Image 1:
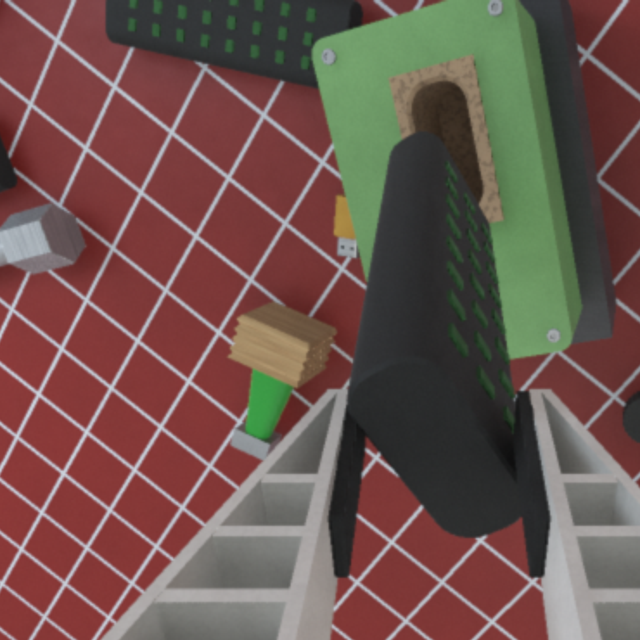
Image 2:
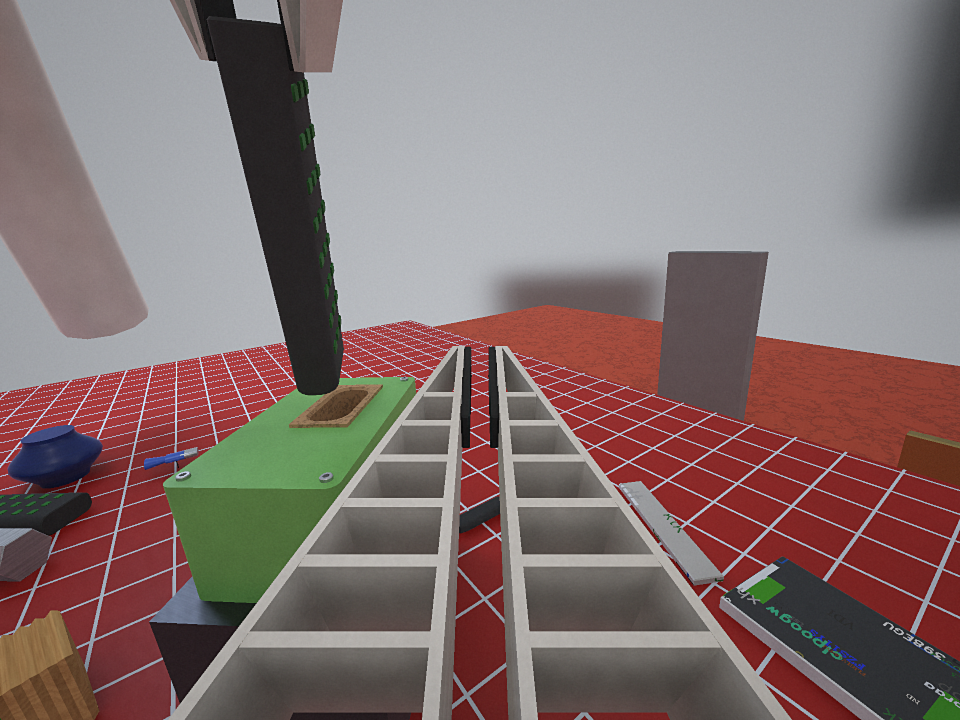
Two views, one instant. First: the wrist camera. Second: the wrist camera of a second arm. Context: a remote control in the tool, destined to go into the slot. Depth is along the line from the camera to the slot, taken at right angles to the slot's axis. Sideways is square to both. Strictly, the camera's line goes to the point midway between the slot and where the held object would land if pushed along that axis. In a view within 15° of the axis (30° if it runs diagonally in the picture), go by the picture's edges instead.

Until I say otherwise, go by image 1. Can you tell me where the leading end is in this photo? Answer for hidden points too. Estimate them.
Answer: (440, 196)
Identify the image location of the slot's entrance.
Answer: (446, 149)
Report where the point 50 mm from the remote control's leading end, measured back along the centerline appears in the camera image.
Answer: (441, 274)
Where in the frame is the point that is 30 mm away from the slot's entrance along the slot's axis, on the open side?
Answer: (420, 150)
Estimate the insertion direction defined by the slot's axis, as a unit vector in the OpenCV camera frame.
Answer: [0.24, -0.32, 0.92]
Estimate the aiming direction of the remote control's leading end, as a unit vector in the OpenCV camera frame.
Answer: [0.00, -0.58, 0.81]
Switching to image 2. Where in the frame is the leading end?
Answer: (322, 367)
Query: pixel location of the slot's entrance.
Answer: (340, 402)
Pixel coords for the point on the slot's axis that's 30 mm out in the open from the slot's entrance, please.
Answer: (330, 341)
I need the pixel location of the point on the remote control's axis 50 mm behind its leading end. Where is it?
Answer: (301, 257)
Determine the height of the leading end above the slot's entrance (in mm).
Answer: 21.6 mm
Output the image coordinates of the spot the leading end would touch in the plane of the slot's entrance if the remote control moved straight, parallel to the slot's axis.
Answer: (330, 413)
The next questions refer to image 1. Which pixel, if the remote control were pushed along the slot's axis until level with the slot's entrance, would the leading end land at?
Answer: (457, 192)
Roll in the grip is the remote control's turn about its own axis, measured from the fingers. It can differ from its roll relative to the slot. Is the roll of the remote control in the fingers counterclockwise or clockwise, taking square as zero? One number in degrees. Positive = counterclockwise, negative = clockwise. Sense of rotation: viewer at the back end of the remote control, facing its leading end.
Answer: 30
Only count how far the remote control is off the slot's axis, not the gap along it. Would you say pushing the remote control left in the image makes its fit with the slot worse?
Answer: No
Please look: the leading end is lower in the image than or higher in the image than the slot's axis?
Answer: lower
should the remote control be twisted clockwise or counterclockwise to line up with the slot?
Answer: clockwise
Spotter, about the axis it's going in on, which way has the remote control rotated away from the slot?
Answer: Counterclockwise
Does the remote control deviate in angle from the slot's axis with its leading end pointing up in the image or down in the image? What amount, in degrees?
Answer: up, 16 degrees
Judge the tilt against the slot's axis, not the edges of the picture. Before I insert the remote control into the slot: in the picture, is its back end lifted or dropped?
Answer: Dropped
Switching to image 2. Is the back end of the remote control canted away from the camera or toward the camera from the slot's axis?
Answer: toward
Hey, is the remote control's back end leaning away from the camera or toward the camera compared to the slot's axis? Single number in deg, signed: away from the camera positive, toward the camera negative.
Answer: -21
